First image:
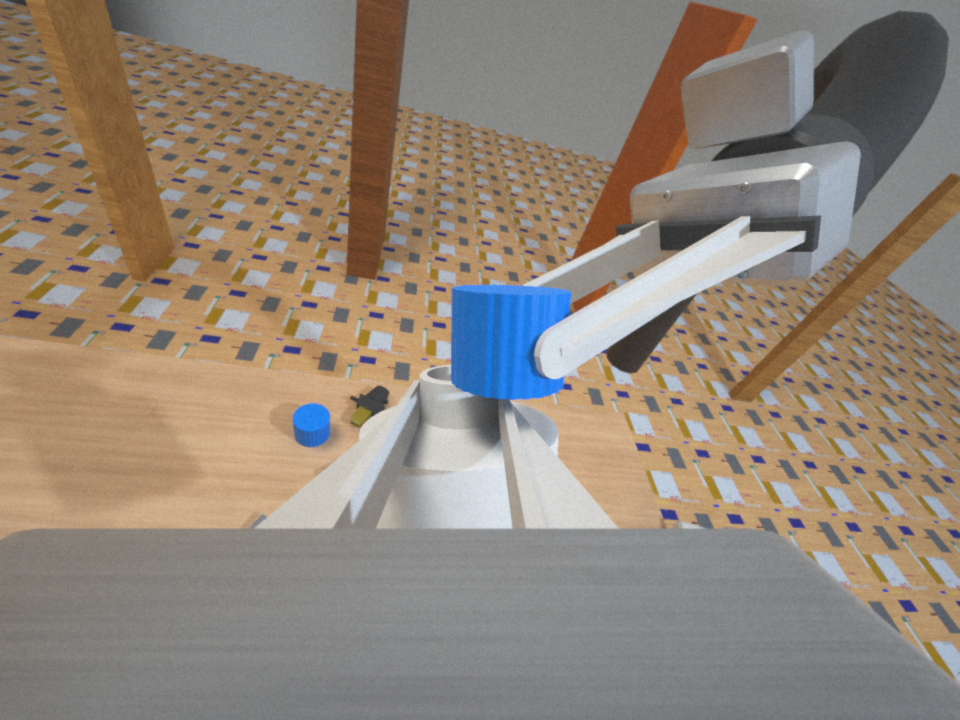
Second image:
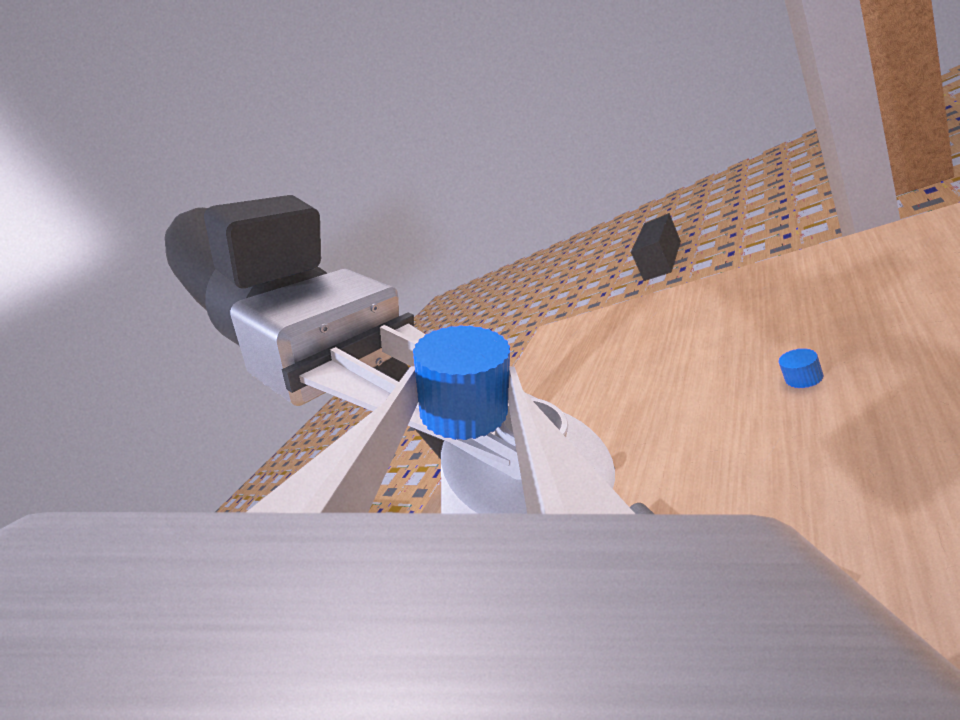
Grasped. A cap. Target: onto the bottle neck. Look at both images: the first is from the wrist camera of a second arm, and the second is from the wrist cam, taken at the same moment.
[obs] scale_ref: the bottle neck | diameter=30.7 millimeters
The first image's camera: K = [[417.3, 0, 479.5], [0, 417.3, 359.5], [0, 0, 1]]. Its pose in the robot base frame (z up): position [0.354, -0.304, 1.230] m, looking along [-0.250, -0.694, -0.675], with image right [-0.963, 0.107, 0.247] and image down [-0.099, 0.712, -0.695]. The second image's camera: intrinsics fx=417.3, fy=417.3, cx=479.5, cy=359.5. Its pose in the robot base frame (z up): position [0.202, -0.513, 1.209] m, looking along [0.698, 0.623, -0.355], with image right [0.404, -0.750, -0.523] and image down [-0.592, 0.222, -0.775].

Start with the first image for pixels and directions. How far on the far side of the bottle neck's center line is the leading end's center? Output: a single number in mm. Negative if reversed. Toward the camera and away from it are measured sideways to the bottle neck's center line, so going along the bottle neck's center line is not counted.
-23.7

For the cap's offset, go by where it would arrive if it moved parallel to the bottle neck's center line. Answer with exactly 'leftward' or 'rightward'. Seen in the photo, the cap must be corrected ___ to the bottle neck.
leftward

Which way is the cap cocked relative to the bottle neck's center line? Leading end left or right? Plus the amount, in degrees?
1° left

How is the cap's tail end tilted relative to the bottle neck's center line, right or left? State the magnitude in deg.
1° right

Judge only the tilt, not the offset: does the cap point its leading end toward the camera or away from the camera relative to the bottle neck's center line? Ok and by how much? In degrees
2° away

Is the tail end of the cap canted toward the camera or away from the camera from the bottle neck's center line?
toward
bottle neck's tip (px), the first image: (459, 372)
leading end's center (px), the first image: (506, 380)
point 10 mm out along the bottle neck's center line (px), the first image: (459, 347)
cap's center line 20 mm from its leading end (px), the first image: (509, 321)
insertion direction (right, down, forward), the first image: [0.00, 0.98, 0.21]
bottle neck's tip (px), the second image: (532, 418)
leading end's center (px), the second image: (463, 409)
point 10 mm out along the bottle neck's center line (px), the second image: (534, 400)
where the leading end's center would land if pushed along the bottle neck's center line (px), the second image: (463, 415)
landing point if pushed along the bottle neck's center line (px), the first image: (506, 390)
